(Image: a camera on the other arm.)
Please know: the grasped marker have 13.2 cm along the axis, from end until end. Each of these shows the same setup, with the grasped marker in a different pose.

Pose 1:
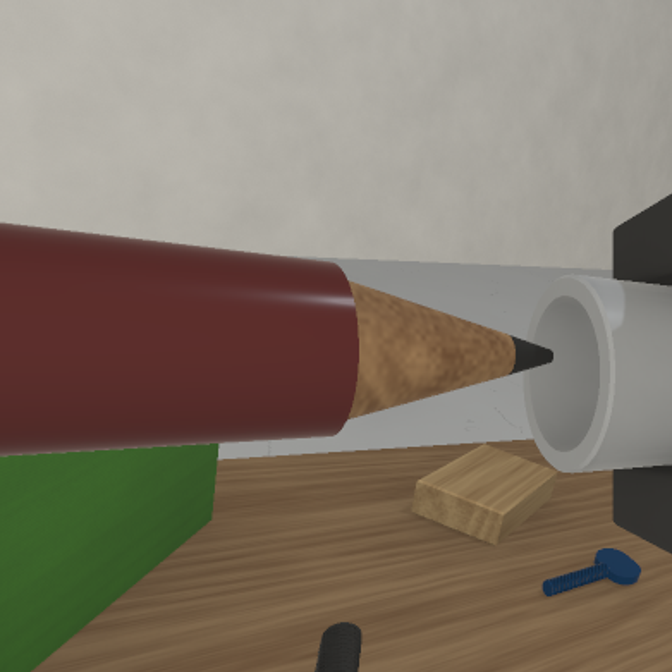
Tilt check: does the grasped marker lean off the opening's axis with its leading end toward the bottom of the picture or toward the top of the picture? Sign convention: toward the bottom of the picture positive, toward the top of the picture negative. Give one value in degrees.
0
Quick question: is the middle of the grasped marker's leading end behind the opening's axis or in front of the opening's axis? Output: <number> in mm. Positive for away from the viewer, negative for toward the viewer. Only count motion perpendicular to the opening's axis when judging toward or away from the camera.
1.5
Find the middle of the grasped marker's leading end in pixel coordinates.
[549, 356]
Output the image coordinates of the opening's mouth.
[561, 374]
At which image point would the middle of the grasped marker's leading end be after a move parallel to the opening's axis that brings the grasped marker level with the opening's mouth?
[556, 356]

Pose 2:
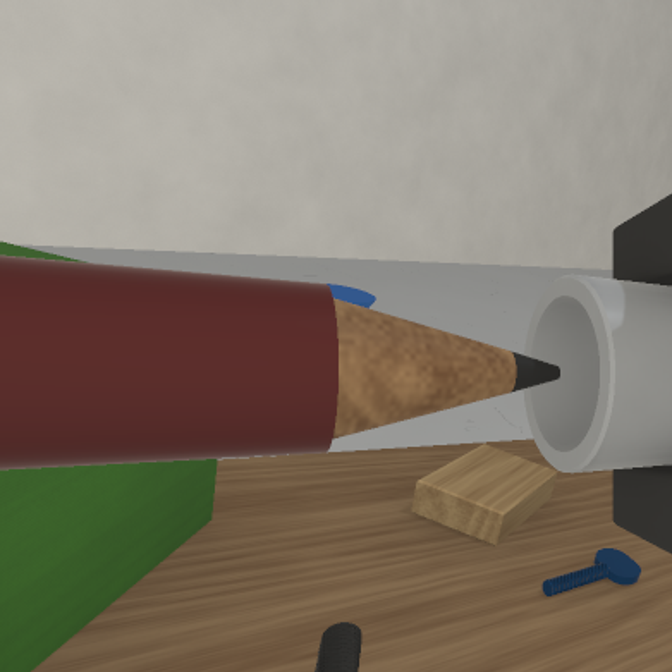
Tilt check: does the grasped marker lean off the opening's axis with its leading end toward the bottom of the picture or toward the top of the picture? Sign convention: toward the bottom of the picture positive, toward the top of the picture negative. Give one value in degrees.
0
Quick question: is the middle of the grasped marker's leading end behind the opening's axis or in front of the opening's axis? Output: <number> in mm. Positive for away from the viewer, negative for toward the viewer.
0.0
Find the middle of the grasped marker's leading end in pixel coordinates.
[557, 372]
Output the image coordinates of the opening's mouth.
[561, 374]
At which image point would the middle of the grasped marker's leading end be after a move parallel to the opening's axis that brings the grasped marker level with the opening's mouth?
[561, 372]

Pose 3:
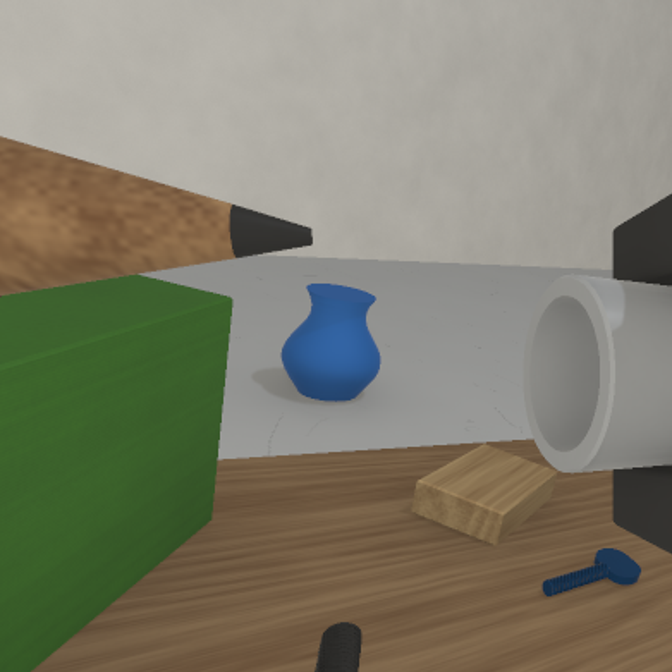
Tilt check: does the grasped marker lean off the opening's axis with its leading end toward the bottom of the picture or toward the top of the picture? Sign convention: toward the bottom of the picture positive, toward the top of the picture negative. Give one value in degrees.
-3
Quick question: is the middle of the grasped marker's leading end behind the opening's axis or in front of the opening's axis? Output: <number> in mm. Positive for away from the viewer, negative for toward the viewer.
2.5
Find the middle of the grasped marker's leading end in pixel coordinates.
[311, 236]
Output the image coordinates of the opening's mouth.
[561, 374]
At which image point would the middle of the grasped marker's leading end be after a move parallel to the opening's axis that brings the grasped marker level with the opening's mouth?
[557, 267]
